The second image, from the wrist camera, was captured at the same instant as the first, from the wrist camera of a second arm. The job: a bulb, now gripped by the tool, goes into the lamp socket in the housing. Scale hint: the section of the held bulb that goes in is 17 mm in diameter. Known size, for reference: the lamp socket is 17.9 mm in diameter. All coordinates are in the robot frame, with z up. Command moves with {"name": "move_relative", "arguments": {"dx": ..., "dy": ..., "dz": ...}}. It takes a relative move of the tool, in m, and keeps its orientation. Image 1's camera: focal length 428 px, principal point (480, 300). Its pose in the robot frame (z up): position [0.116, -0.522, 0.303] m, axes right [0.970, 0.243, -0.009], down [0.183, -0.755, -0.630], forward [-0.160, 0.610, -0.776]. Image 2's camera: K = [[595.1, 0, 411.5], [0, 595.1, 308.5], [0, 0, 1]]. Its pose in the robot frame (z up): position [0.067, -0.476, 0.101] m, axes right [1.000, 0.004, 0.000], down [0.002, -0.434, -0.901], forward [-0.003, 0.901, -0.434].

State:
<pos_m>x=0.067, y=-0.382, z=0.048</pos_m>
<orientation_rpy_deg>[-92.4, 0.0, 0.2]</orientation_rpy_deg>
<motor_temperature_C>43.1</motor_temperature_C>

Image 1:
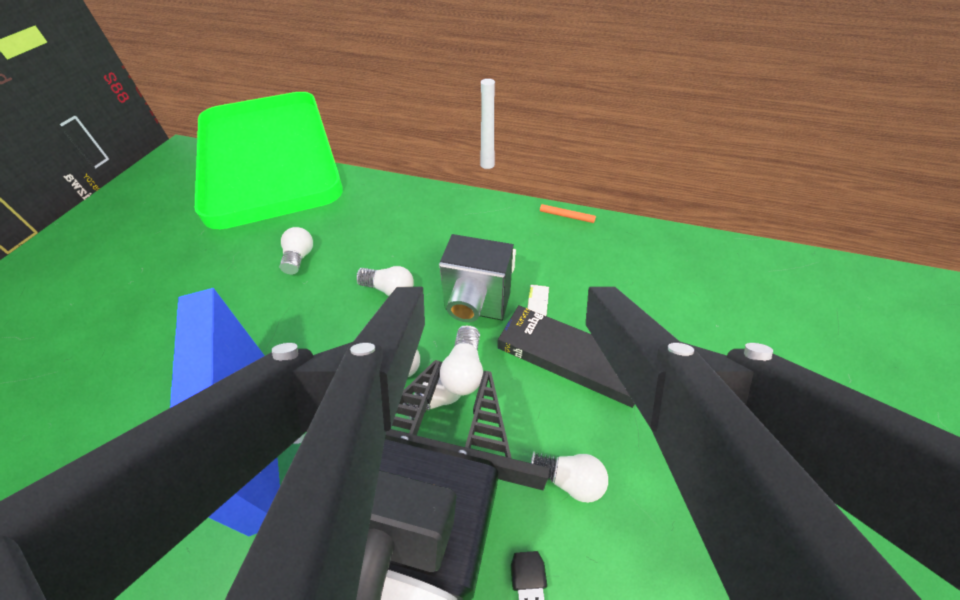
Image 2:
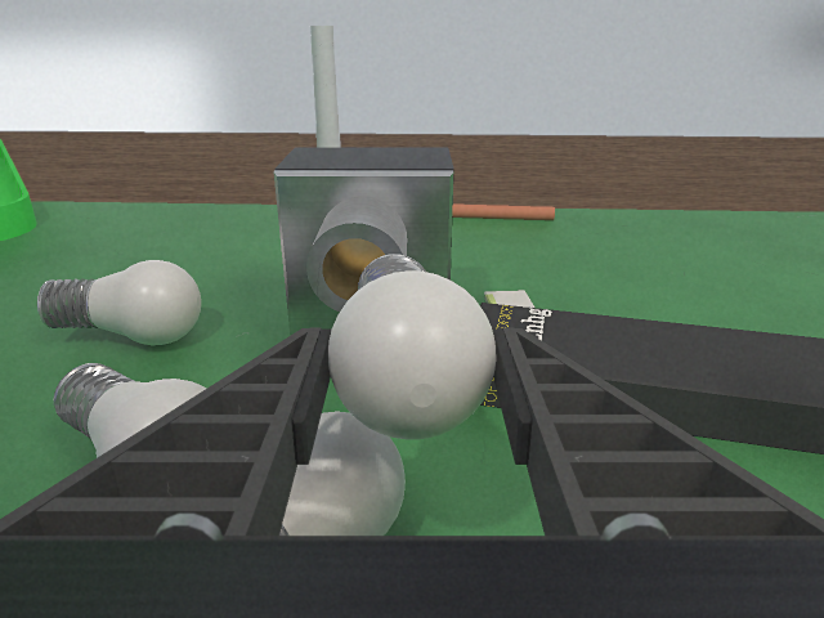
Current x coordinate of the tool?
0.067
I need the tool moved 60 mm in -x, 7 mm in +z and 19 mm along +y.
{"name": "move_relative", "arguments": {"dx": -0.060, "dy": 0.019, "dz": 0.007}}
